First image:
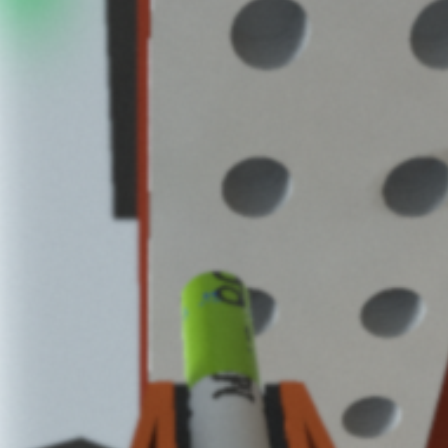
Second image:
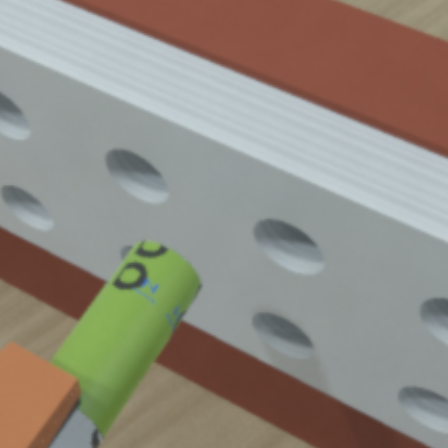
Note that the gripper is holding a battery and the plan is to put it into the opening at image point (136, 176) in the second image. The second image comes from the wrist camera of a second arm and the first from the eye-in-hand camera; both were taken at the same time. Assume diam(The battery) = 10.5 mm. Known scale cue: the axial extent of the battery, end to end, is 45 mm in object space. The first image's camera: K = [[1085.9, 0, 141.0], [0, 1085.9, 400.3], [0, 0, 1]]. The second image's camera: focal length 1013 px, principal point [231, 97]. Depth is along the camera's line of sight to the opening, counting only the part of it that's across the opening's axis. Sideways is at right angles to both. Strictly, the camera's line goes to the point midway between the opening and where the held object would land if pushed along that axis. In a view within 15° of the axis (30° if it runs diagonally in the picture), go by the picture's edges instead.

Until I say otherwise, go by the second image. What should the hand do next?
Shift the battery 11.1 mm left and 12.4 mm to the far side. Then slide it straight in.
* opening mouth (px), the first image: [246, 313]
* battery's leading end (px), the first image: [214, 296]
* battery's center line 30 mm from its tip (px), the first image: [228, 433]
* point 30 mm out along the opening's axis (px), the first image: [260, 436]
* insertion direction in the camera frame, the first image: [0.00, -0.69, 0.72]
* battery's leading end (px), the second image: [168, 266]
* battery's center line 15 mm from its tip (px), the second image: [105, 358]
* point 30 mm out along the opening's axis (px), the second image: [12, 333]
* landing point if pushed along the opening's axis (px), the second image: [223, 188]
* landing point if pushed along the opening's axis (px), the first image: [209, 242]

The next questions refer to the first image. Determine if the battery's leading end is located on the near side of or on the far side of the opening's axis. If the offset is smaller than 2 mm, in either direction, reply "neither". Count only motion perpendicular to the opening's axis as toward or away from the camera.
near side

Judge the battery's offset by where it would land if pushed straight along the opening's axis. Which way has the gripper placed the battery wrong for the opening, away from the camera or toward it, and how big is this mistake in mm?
Toward the camera, 16.0 mm.
